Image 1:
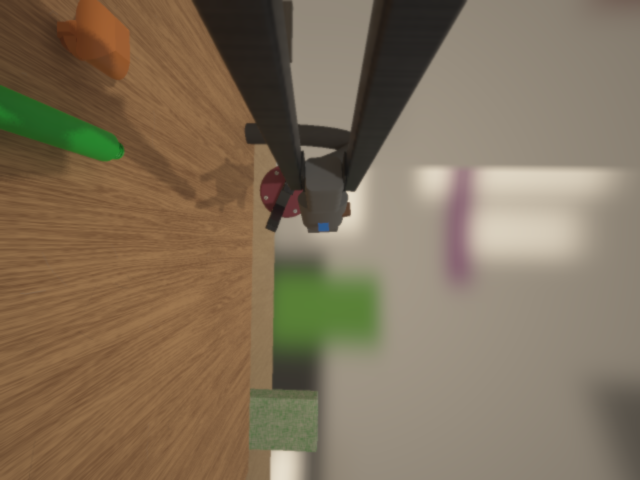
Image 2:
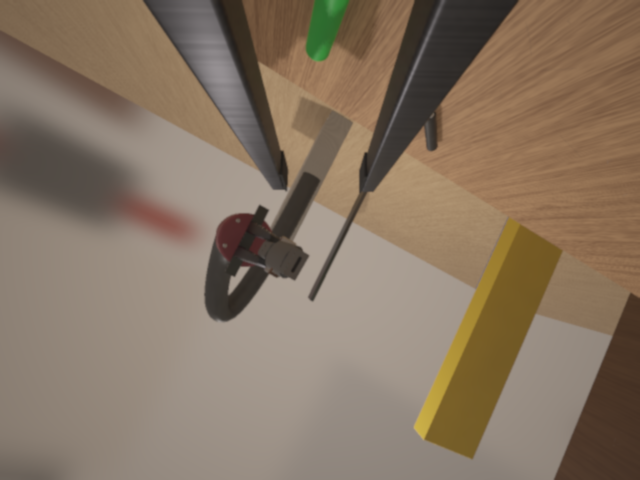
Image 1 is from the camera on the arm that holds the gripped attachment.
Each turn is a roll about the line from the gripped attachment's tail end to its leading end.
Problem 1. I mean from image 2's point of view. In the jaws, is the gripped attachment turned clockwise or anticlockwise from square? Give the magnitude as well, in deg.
4° clockwise
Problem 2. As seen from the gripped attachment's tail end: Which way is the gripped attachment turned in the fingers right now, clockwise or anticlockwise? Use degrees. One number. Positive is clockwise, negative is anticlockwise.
-4
